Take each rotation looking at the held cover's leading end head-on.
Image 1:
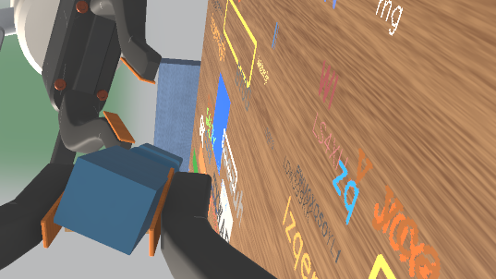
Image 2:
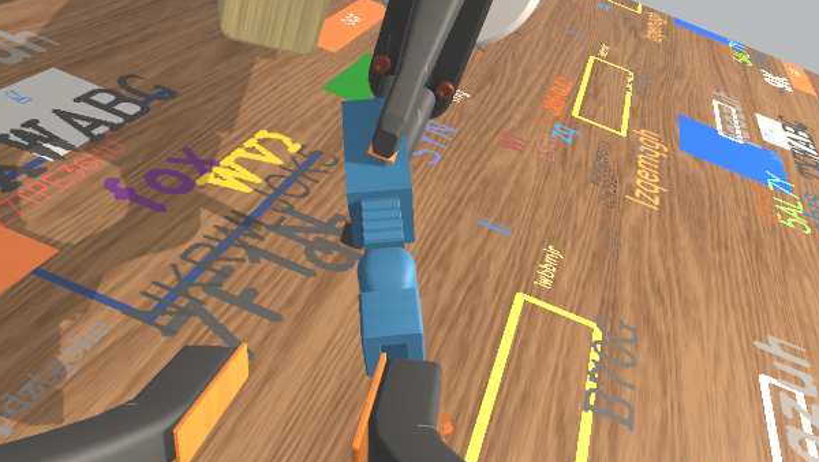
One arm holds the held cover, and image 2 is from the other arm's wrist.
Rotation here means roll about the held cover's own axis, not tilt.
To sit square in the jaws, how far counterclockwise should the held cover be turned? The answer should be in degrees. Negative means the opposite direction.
-19
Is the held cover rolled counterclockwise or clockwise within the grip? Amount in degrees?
Counterclockwise, 19°
